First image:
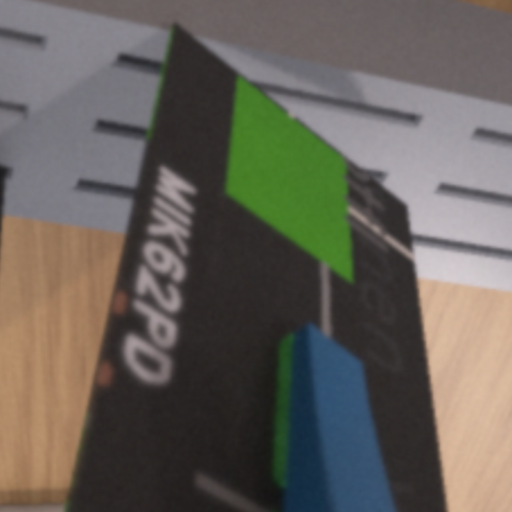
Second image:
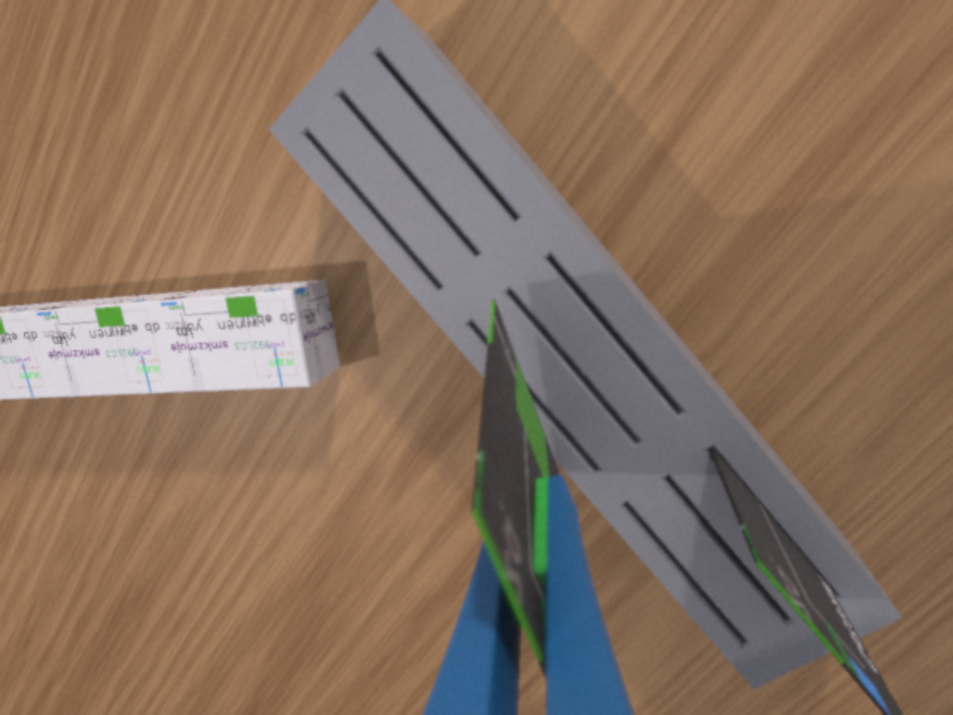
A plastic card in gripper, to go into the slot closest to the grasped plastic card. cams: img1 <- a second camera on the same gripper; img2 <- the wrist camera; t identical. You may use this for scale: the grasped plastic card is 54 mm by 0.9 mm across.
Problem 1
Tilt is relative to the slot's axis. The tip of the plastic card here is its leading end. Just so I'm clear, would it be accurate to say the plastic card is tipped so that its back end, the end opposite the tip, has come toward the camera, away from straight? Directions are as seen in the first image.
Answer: Yes
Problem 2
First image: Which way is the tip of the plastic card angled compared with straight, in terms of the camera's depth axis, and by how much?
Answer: Away from the camera, 5°
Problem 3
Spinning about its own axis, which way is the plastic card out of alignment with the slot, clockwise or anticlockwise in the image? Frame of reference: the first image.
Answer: It's out clockwise.
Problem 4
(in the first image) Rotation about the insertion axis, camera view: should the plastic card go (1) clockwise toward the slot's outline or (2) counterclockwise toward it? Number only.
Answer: 2
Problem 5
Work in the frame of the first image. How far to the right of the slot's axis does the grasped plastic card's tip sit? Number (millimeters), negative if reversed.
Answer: +2.2
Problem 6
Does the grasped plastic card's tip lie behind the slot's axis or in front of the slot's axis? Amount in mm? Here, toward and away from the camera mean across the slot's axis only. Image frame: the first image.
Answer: 3.3 mm behind
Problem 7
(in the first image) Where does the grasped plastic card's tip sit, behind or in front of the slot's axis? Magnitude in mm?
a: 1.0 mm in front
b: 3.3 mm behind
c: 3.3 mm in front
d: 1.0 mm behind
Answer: b
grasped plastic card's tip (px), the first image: [297, 120]
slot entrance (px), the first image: [274, 91]
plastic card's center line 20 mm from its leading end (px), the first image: [296, 199]
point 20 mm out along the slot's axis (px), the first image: [296, 170]
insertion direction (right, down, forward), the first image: [-0.11, -0.65, 0.75]
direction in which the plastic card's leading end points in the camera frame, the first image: [0.08, -0.62, 0.78]
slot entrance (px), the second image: [534, 398]
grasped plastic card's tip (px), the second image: [527, 390]
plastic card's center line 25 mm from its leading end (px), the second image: [530, 438]
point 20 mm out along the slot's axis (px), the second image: [525, 424]
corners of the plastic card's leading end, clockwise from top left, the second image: [493, 305], [497, 304], [557, 467], [554, 468]
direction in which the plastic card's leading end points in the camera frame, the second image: [0.05, -0.39, 0.92]
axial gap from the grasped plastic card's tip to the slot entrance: 4.8 mm
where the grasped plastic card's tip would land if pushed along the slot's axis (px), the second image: [529, 385]
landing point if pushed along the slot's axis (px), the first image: [291, 102]
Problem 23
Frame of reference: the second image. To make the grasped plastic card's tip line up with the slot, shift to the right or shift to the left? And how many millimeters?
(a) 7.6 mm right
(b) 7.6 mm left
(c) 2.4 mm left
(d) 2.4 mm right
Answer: d
